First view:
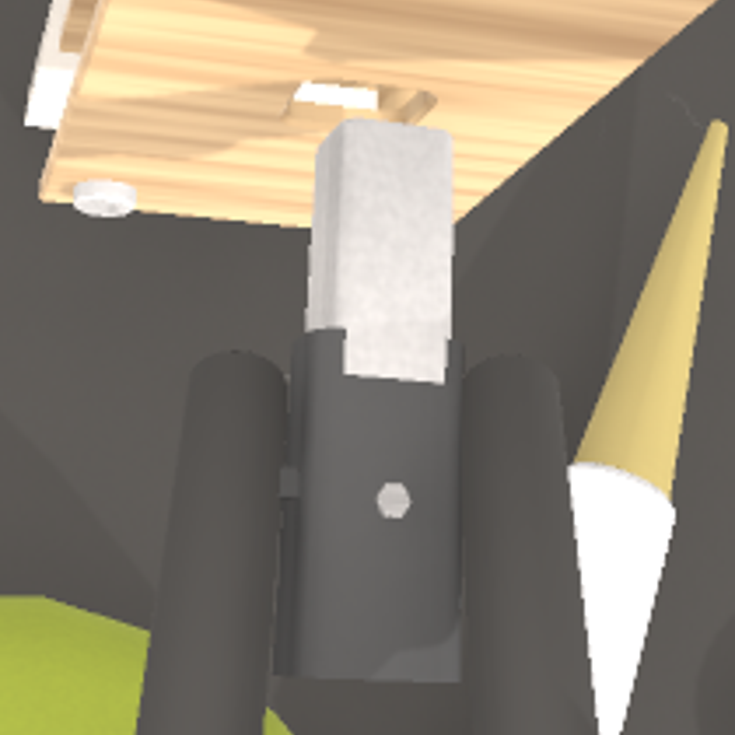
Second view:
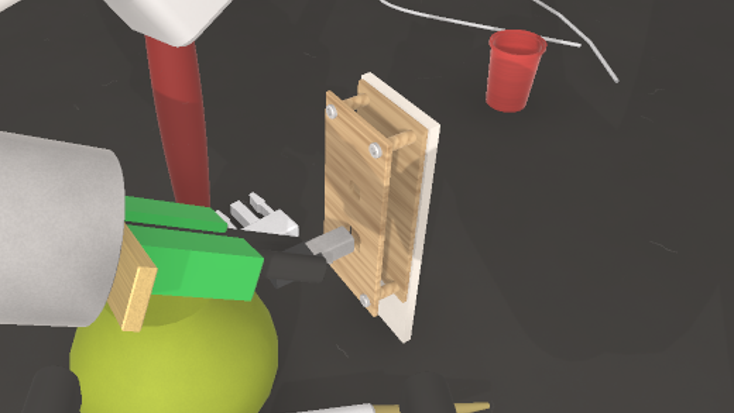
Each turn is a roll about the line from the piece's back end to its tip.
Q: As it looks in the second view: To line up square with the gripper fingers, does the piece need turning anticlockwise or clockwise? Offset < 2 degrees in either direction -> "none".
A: anticlockwise
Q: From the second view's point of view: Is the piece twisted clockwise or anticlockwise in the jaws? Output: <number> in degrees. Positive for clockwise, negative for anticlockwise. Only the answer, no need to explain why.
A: 18
